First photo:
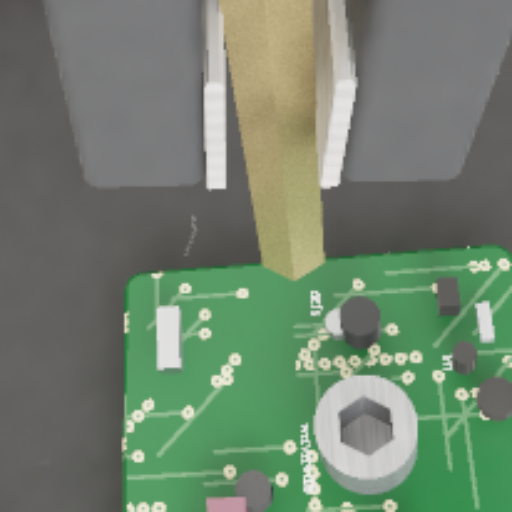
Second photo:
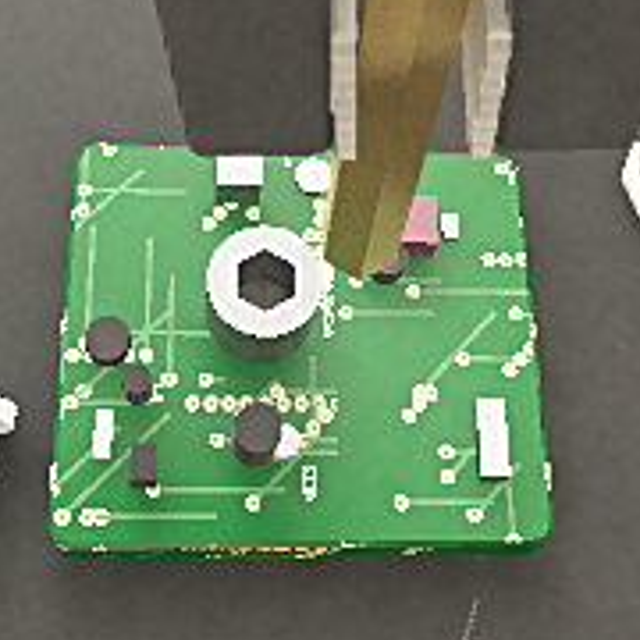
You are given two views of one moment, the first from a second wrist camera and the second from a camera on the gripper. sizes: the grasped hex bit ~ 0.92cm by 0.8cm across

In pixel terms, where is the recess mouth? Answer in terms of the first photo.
(365, 425)
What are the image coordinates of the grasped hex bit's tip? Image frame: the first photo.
(292, 249)
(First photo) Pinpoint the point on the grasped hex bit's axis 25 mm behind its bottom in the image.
(284, 166)
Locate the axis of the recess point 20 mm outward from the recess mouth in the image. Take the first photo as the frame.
(361, 390)
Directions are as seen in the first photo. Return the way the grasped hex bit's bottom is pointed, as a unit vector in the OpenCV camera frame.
[0.10, 0.50, 0.86]
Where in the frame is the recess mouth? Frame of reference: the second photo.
(265, 280)
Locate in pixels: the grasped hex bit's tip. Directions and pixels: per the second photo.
(358, 243)
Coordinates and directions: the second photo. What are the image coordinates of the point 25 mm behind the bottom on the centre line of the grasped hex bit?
(380, 143)
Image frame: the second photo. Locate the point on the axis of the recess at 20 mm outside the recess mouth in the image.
(276, 223)
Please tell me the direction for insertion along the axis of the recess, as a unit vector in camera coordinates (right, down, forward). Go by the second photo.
[-0.11, 0.51, 0.85]
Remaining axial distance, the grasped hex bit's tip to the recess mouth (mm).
44.1 mm
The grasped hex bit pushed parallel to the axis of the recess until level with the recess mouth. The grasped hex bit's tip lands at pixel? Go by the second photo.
(317, 367)
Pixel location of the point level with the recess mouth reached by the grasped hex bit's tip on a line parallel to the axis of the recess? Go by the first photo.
(314, 351)
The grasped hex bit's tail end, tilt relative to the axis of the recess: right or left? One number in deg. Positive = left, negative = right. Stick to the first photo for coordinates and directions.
-2
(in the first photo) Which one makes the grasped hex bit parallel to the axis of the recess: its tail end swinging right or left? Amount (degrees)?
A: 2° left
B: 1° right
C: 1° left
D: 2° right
A
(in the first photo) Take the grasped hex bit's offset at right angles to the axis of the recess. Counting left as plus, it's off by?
6.1 mm
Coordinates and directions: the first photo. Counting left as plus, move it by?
-6.1 mm
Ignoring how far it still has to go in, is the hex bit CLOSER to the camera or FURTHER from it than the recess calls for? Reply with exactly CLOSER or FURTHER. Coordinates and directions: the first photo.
FURTHER
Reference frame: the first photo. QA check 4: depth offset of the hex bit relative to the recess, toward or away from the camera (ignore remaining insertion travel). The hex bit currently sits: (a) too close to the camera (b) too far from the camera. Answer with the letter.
b
